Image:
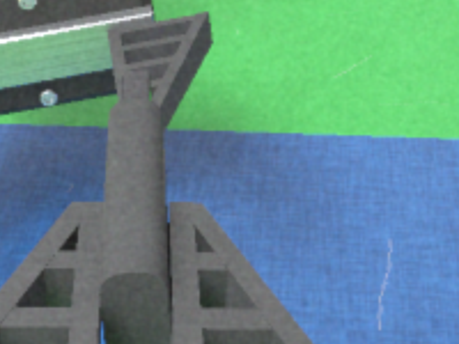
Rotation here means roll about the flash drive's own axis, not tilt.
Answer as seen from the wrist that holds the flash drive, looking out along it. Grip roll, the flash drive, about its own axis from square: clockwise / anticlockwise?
Anticlockwise
